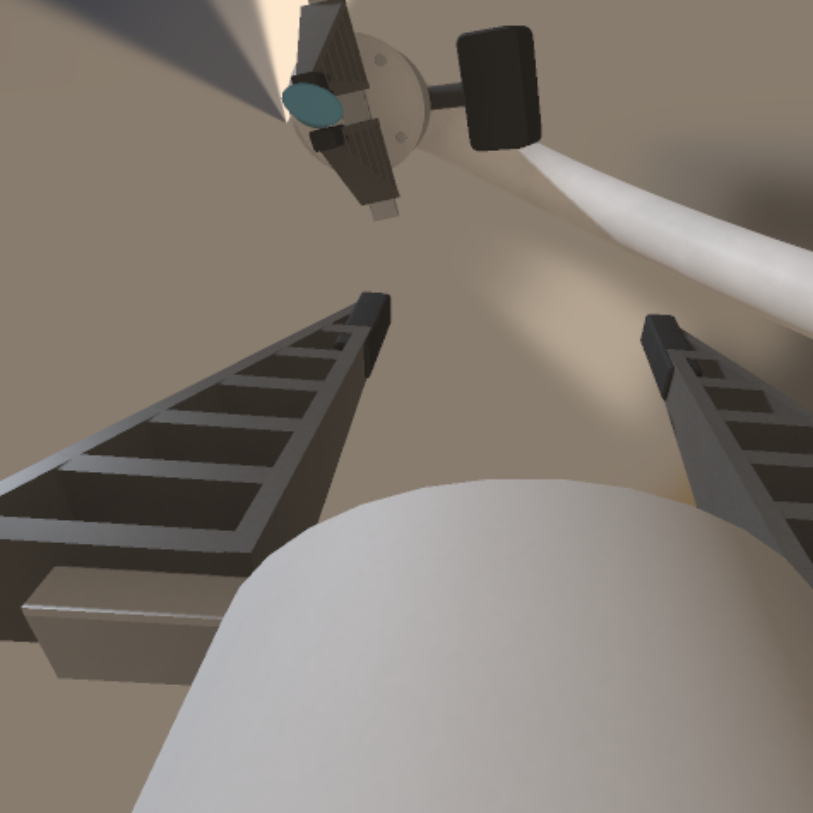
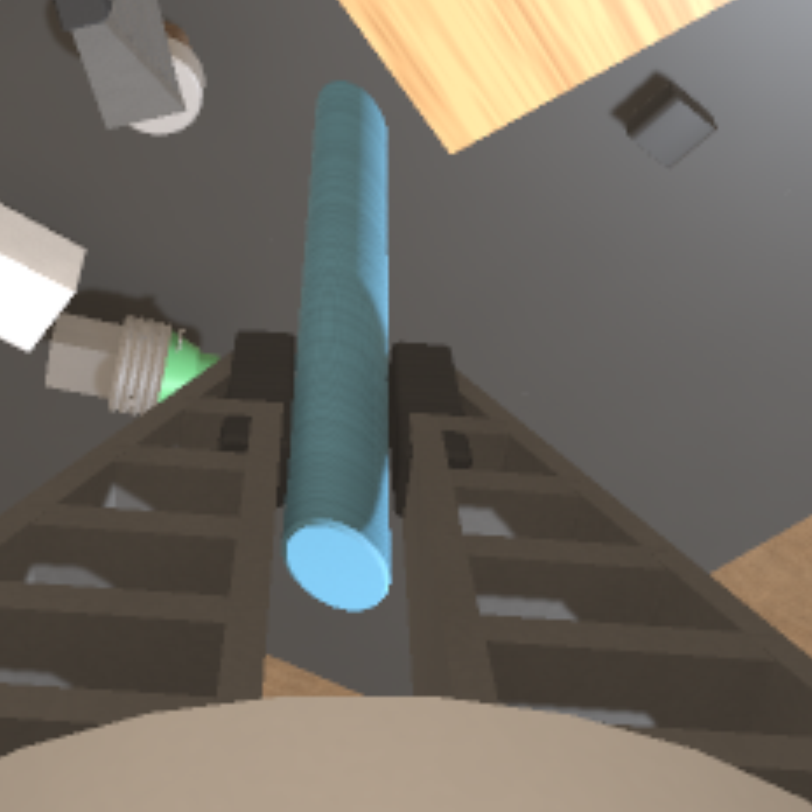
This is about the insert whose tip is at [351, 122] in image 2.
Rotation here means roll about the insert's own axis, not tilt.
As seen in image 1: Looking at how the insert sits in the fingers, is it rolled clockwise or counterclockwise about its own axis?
Clockwise
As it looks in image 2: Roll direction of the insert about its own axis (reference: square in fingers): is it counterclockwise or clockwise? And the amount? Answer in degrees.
Counterclockwise, 29°
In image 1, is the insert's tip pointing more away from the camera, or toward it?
Toward
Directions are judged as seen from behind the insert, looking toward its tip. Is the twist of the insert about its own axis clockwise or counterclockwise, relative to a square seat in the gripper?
Counterclockwise
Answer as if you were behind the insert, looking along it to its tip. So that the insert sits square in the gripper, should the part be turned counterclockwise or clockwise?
Clockwise
